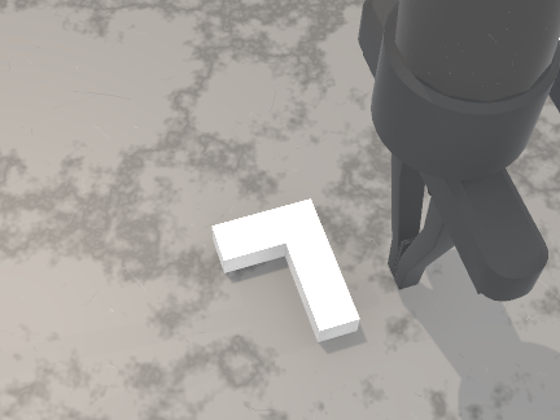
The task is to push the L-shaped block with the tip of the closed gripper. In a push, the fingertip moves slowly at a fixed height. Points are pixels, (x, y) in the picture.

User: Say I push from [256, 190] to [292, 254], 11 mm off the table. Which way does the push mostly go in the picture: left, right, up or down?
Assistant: down

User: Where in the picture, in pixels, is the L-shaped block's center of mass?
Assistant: [293, 260]

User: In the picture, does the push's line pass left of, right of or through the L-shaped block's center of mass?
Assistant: Through it

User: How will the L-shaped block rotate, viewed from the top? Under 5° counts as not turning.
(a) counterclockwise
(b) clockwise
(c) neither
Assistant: c
